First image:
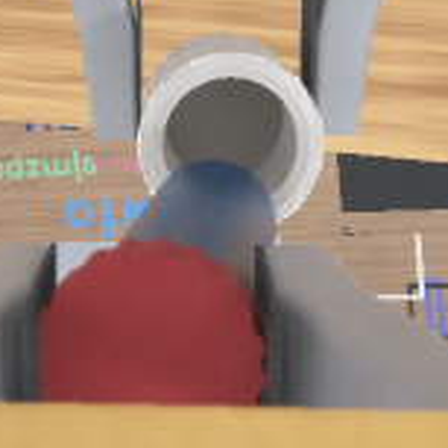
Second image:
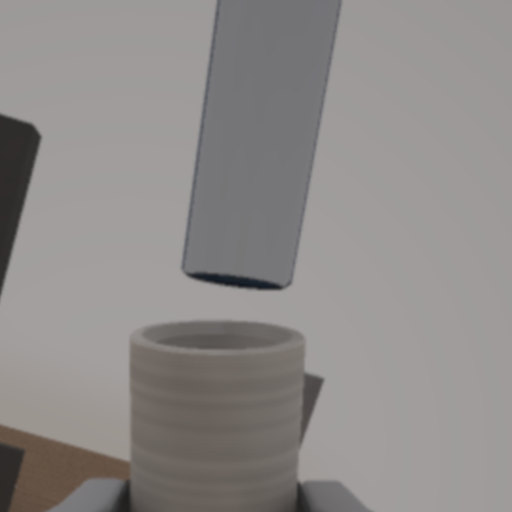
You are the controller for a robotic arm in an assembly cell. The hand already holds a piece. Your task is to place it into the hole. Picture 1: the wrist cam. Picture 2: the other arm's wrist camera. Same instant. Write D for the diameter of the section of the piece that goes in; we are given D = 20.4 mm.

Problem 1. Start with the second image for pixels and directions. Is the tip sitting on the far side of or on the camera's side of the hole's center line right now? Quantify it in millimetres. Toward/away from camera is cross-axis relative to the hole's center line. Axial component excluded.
11 mm to the far side

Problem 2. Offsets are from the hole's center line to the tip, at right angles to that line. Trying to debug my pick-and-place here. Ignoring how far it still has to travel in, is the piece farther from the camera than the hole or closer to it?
Farther

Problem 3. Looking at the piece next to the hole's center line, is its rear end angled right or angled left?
Right

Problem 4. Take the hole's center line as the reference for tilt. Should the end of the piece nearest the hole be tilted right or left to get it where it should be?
right
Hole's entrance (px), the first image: [230, 146]
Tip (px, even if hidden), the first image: [213, 221]
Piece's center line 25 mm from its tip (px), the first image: [196, 257]
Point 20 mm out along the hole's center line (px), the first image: [235, 165]
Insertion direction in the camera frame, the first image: [0.09, -0.20, 0.98]
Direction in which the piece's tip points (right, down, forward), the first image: [0.21, -0.20, 0.96]
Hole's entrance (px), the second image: [216, 334]
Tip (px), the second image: [235, 281]
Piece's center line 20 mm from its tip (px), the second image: [253, 166]
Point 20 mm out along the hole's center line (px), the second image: [220, 215]
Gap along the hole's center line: 8 mm
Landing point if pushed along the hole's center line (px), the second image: [234, 323]
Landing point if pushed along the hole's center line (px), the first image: [211, 211]
